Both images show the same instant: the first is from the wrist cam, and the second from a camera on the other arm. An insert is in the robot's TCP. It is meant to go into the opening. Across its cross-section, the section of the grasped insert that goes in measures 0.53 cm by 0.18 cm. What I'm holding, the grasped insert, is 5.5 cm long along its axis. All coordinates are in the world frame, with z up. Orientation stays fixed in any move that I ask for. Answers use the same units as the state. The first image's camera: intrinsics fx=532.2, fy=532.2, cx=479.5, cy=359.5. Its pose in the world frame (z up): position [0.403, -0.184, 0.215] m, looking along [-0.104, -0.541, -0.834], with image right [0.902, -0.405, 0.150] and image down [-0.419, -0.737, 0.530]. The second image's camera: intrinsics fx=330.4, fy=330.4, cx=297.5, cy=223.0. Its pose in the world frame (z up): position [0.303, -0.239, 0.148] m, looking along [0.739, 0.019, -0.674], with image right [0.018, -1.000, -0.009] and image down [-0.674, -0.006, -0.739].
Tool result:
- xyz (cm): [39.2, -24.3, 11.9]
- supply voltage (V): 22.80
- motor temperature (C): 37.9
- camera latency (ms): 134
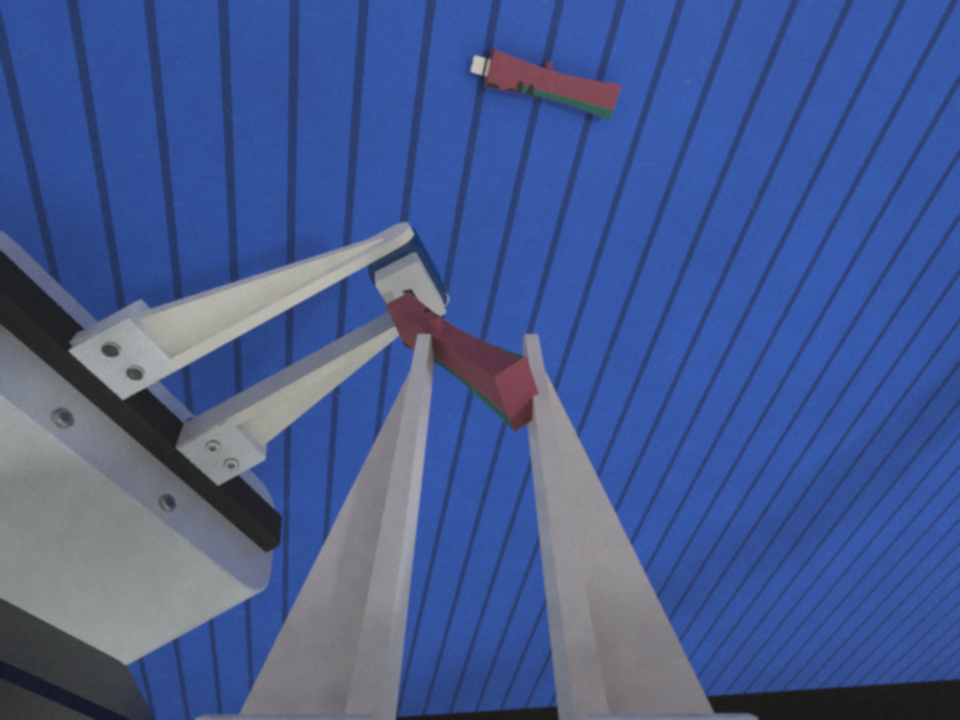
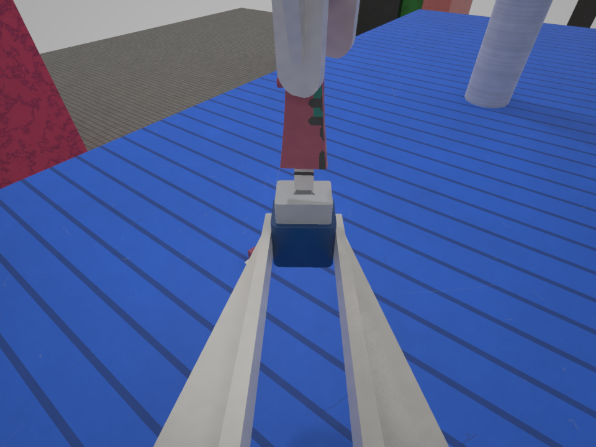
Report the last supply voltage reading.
22.80 V
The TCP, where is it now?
[39.2, -24.3, 11.9]
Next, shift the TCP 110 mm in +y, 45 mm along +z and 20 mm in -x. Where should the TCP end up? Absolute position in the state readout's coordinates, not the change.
[37.2, -13.3, 16.4]
